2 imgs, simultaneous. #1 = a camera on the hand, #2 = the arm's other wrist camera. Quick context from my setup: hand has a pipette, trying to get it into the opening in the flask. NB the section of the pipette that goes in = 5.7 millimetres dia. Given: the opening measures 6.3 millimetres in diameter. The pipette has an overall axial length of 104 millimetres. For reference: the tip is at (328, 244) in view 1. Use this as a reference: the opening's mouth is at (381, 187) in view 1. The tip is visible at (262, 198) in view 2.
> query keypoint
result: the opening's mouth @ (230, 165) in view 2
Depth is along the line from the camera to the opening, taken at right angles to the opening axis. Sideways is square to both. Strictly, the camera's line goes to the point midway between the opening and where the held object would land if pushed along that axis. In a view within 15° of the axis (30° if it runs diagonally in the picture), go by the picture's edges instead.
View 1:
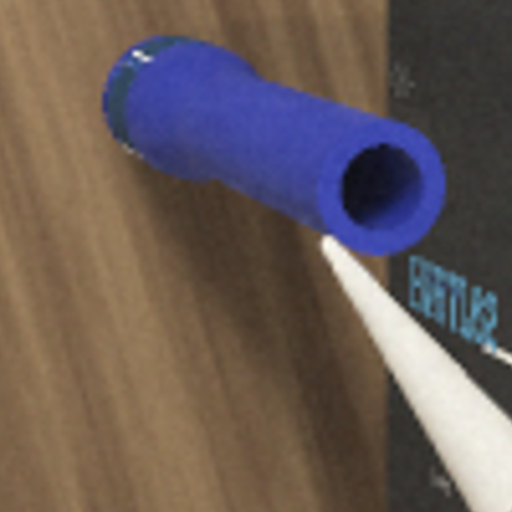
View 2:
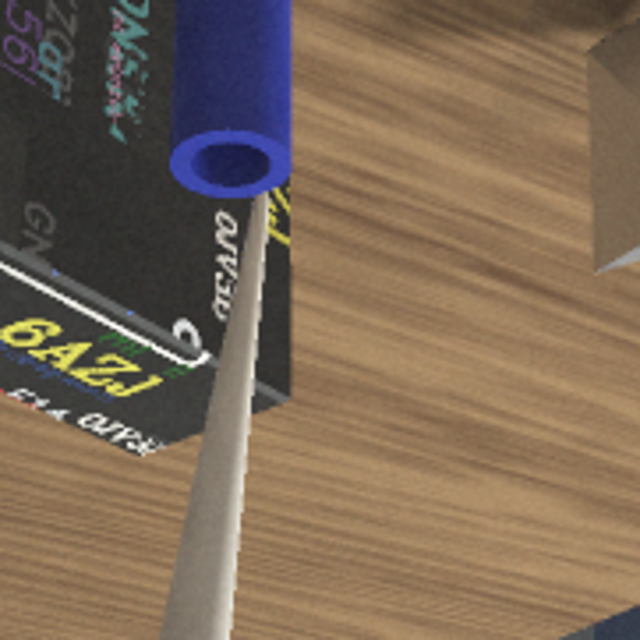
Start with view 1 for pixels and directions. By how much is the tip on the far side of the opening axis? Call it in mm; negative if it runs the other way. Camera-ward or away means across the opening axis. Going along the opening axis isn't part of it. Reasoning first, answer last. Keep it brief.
View 1: tip at (328, 244), opening at (381, 187)
View 2: tip at (262, 198), opening at (230, 165)
Let g be the gap along the axis, d the offset away from view 1's camera, and s the offset downward in view 1
s ≈ 5.1 mm
In view 1 it looks -1.9 mm out along the axis: 0.28 g + 0.96 d - 0.04 s = -1.9
In view 2 it looks 2.5 mm out along the axis: 0.83 g + 0.14 d - 0.54 s = 2.5
Solving: g = 7.0 mm, d = -3.8 mm
Answer: -3.8

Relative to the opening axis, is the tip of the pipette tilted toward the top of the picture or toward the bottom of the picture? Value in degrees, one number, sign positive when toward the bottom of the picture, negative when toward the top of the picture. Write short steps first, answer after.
Tip at (328, 244)
30 mm back along its center line: (446, 401)
If it were straight, that would be at (451, 309)
The difference has a component of 85.8 px toward the bottom of the picture
At about 17.54 px/mm, that's 85.8 / 17.54 = 4.9 mm
Its rear end leans asin(4.9 / 30) = 9° that way, so its tip points toward the top of the picture
Answer: -9

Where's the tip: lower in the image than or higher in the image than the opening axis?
Lower
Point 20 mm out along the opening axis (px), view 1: (460, 220)
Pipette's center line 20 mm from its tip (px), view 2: (227, 424)
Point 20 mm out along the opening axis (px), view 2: (227, 394)
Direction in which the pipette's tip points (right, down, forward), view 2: [0.13, -0.77, 0.63]
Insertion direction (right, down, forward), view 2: [0.01, -0.86, 0.51]
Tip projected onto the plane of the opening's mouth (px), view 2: (262, 122)
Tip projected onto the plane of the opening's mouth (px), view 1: (305, 232)
